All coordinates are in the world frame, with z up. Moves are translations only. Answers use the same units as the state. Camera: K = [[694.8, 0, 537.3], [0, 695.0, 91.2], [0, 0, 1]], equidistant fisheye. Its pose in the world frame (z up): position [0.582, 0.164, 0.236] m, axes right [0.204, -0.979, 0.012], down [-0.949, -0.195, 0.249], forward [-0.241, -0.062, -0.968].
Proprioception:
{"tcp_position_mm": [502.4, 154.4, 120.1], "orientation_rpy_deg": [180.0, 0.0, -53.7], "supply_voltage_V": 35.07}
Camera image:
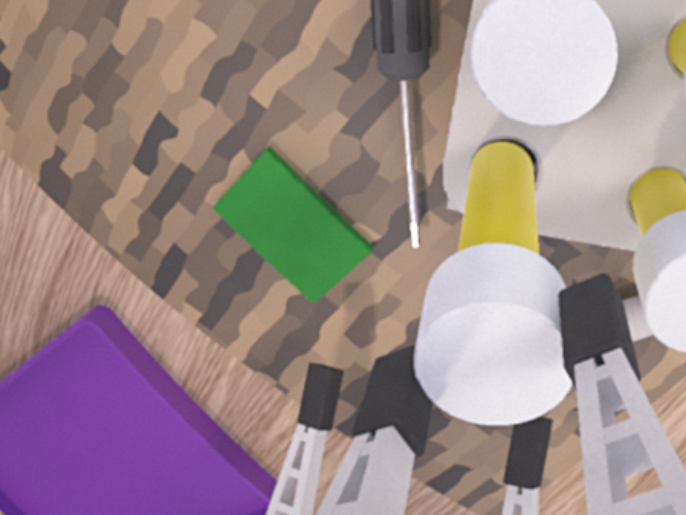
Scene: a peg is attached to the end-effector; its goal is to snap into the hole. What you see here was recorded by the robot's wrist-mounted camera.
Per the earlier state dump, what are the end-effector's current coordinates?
[502.4, 154.4, 120.1]
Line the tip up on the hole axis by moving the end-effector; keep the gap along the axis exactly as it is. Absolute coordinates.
[501.0, 152.8, 120.1]
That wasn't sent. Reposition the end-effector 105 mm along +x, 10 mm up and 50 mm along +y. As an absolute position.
[607.4, 204.4, 130.1]
